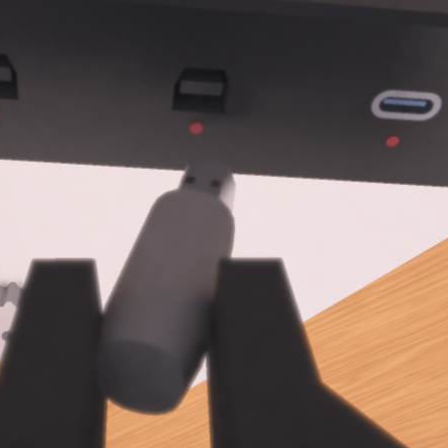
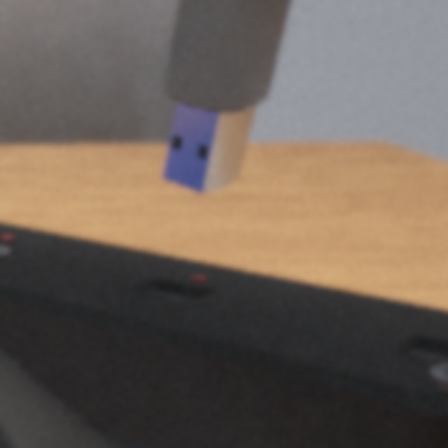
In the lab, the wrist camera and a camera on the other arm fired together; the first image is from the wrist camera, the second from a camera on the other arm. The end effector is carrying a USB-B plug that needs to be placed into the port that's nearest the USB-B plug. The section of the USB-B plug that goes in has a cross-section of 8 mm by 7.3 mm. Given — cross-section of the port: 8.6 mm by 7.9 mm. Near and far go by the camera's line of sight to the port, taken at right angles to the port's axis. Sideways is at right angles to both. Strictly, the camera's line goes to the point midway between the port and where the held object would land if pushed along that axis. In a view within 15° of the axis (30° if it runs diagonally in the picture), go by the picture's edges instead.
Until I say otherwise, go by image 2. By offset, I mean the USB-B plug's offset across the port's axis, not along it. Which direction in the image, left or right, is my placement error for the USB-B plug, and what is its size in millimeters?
Right, 2.7 mm
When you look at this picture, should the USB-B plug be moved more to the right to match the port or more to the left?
left
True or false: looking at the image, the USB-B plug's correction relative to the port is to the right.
False
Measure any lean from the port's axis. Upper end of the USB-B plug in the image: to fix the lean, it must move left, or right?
left
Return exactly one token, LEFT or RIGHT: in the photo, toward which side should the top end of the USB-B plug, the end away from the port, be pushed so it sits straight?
LEFT
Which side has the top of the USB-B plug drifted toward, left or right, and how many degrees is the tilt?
Right, 8°
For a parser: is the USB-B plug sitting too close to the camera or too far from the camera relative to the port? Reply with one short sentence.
It is too far from the camera.
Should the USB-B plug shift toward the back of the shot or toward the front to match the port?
Toward the front
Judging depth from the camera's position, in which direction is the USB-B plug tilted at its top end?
Toward the camera's position
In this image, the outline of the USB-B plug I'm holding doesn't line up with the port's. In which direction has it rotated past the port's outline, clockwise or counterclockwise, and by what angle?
Counterclockwise, 5°.
